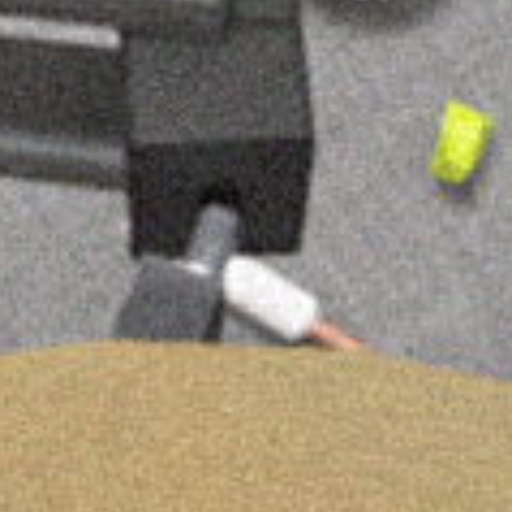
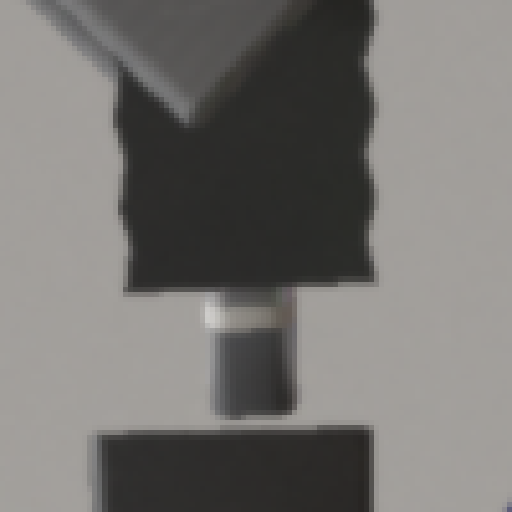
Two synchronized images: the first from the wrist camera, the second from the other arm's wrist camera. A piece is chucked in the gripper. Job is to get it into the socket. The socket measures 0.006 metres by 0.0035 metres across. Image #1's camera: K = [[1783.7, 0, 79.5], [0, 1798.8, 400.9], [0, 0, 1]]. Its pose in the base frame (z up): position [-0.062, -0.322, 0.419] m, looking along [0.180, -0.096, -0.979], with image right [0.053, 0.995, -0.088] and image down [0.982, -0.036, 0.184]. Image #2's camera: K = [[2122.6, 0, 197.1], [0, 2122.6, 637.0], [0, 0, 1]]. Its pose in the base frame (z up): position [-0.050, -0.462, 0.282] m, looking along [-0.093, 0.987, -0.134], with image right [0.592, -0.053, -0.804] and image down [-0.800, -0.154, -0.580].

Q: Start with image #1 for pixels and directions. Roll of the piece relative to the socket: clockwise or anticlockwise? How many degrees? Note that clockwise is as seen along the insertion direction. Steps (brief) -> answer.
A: Across its leading end, its midline runs from (203, 221) to (239, 232)
Matched to the socket, that would run from (203, 221) to (239, 232)
So it's rolled about 0°
So: 0°

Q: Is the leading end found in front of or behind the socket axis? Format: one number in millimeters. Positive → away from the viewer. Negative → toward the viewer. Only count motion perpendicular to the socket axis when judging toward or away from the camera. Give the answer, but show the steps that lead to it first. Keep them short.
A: Image #1: leading end at (221, 226), socket at (218, 202)
Image #2: leading end at (254, 408), socket at (231, 429)
Let g be the gap along the axis, d the offset away from image #1's camera, and s the offset to the right in image #1
s ≈ 0.1 mm
In image #1 it looks 2.0 mm out along the axis: 0.83 g + 0.55 d = 2.0
In image #2 it looks 1.5 mm across the axis (right is positive): 1.0 d - 0.08 s = 1.5
Solving: g = 1.4 mm, d = 1.5 mm
So: 1.5

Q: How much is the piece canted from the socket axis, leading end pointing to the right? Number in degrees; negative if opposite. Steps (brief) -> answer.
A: Leading end at (221, 226)
10 mm back along its center line: (180, 323)
If it were straight, that would be at (230, 331)
The difference has a component of 48.8 px to the left
At about 12.37 px/mm, that's 48.8 / 12.37 = 3.9 mm
Its back end leans asin(3.9 / 10) = 23° that way, so its leading end points to the right
So: 23

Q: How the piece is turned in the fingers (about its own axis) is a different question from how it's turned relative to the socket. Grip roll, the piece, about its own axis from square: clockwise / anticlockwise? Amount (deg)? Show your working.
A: Across its leading end, its midline runs from (203, 221) to (239, 232)
Square in the fingers, that would run from (203, 221) to (239, 232)
So it's rolled about 0°
So: 0°

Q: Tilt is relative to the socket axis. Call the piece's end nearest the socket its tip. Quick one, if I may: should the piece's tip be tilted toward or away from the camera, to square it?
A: Toward

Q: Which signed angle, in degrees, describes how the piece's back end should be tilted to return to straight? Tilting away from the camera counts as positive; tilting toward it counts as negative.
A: +3°
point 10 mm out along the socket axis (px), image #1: (227, 307)
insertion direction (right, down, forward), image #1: [-0.03, -0.89, 0.46]
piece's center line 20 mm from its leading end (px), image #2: (243, 102)
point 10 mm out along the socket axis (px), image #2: (227, 274)
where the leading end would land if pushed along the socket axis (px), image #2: (254, 429)
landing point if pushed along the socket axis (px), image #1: (220, 213)

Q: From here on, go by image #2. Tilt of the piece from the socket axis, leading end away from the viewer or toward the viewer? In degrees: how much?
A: away, 23°

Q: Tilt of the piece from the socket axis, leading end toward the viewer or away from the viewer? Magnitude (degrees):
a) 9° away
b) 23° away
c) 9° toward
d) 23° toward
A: b
